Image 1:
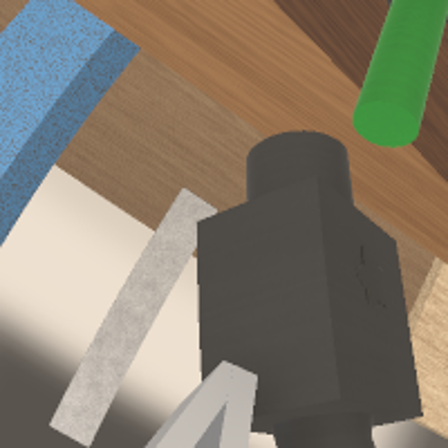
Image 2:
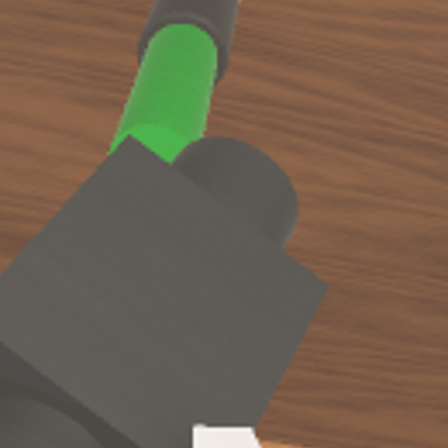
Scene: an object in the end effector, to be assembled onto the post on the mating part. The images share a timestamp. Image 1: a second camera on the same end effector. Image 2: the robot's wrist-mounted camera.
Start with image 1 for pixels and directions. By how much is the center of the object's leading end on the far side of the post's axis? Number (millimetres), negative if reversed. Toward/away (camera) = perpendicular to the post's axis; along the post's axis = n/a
-0.6
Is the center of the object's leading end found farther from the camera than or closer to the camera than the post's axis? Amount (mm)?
0.6 mm closer
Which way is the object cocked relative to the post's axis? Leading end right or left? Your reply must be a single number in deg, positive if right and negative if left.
-20
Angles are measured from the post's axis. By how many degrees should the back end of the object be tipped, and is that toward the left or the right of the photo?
20°, toward the left.
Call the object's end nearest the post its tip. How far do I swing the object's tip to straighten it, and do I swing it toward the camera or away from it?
2°, away from the camera
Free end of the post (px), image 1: (385, 125)
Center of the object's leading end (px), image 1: (297, 159)
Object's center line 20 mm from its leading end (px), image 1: (307, 284)
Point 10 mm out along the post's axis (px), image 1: (371, 173)
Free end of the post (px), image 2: (152, 164)
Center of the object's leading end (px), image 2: (234, 195)
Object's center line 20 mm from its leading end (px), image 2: (151, 312)
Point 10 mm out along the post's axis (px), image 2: (140, 207)
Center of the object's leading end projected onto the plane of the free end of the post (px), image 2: (240, 143)
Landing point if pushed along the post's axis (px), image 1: (318, 101)
